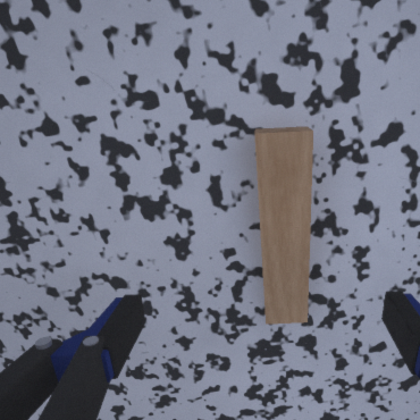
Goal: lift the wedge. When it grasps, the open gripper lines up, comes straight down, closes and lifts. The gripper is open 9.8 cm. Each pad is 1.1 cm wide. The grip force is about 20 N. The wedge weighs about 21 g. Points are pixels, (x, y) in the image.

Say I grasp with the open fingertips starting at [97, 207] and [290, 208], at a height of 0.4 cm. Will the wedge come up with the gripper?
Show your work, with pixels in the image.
Way in: a finger hits the wedge at [295, 202].
Answer: No
